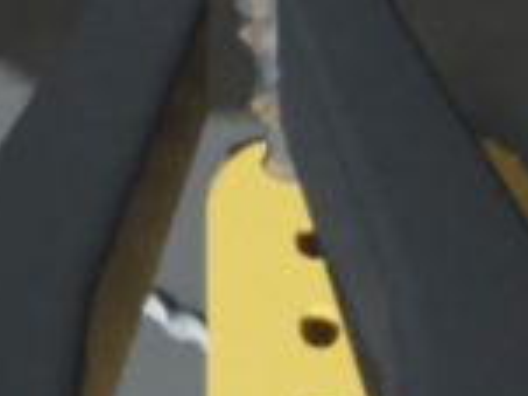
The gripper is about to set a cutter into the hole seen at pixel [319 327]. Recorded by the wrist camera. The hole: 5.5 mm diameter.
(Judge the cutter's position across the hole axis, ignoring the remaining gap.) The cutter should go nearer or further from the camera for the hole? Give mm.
Nearer, 1.0 mm.
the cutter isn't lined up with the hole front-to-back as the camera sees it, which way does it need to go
forward, toward the camera
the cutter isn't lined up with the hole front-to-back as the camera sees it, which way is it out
back, away from the camera
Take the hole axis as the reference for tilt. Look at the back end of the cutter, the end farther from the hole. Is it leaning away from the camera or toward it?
Away
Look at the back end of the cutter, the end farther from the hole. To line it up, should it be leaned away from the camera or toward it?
Toward it
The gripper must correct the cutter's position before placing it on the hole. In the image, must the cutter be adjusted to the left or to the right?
To the right
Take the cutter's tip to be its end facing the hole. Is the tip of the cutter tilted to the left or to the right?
The tip is tilted to the right.
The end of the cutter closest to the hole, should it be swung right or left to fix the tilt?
It should be swung left.
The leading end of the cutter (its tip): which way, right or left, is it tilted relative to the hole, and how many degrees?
Right, 4°
